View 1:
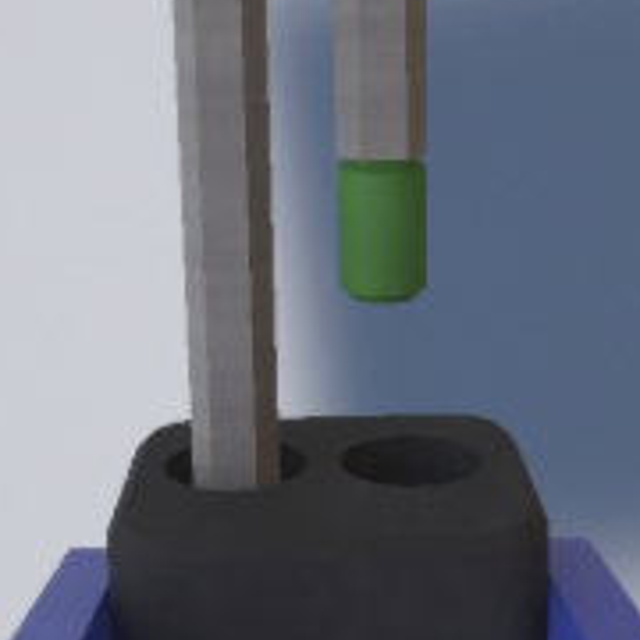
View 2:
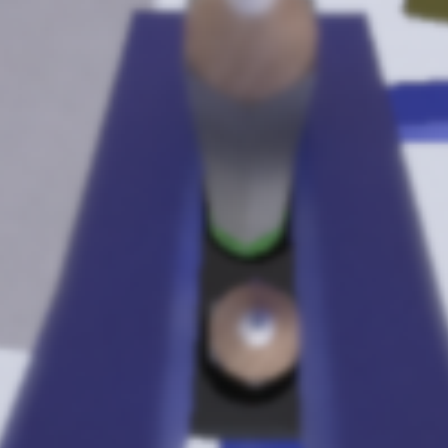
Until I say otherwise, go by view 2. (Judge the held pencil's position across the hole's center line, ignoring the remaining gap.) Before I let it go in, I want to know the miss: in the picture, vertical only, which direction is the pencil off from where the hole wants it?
Down
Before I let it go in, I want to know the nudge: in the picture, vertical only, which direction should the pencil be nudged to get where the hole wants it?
Up
